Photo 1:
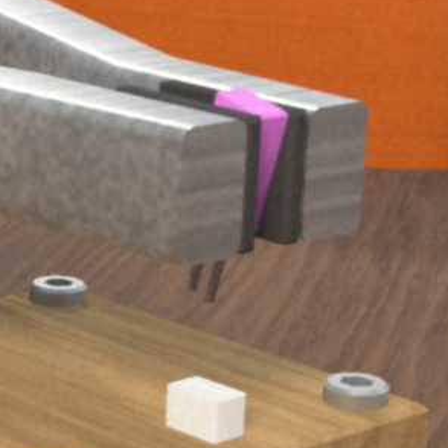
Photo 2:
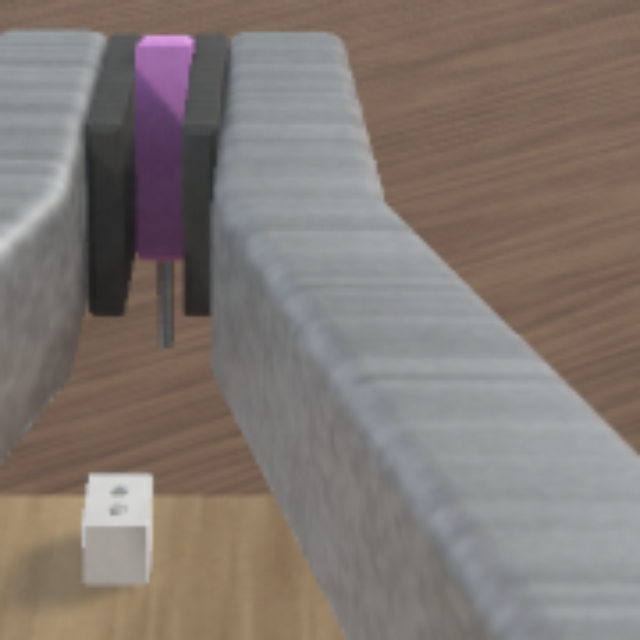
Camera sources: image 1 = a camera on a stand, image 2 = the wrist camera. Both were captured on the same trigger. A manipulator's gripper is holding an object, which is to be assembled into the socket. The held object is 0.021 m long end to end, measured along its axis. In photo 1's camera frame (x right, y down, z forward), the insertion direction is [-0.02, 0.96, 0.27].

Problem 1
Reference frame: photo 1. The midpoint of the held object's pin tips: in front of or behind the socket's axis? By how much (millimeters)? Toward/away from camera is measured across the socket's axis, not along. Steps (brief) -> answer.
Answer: Photo 1: bottom at (200, 294), socket at (206, 389)
Photo 2: bottom at (166, 343), socket at (117, 499)
Let g be the gap along the axis, d the offset away from photo 1's camera, and s the offset to the right in photo 1
s ≈ -1.1 mm
In photo 1 it looks 9.2 mm out along the axis: 0.95 g + 0.32 d = 9.2
In photo 2 it looks 3.5 mm across the axis (right is positive): -0.77 d - 0.64 s = 3.5
Solving: g = 10.9 mm, d = -3.6 mm
Answer: 3.6 mm in front

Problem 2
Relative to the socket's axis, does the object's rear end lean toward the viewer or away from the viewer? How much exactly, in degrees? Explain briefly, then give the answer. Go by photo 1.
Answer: If it were straight, the object would be seen about 74° from end-on
It's seen about 64° from end-on
Its rear end leans 74 - 64 = 10° toward the viewer, so its bottom points away from the viewer
Answer: 10 deg toward

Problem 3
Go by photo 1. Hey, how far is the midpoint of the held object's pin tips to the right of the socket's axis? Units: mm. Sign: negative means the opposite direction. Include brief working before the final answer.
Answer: Bottom at (200, 294), socket at (206, 389)
Gap along the axis ≈ 10.9 mm
Pushed straight in, it lands at (194, 399)
Its miss has a component of 11.2 px to the left
Scale that way ≈ 10.13 px/mm
Offset = 11.2 / 10.13 = 1.1 mm
Answer: -1.1

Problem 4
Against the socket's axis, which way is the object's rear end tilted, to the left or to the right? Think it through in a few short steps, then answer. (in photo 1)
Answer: Bottom at (200, 294)
20 mm back along its center line: (251, 107)
If it were straight, that would be at (211, 92)
The difference has a component of 40.9 px to the right
At about 10.73 px/mm, that's 40.9 / 10.73 = 3.8 mm
Its rear end leans asin(3.8 / 20) = 11° that way, so its bottom points to the left
Answer: right
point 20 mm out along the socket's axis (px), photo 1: (217, 195)
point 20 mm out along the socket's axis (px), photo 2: (112, 229)
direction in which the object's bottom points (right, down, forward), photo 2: [0.00, 1.00, 0.01]
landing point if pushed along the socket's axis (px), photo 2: (168, 487)
